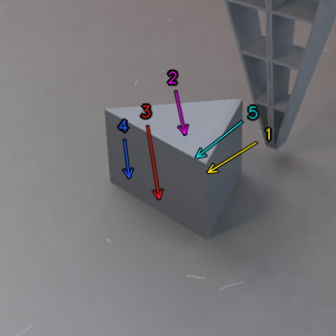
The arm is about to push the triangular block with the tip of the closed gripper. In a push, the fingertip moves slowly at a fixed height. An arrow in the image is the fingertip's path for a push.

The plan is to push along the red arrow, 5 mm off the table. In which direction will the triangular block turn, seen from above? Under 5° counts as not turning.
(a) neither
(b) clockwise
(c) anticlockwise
c

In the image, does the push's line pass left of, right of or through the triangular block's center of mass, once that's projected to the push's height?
Left of it

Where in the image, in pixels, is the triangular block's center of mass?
[184, 160]

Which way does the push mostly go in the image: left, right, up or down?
down
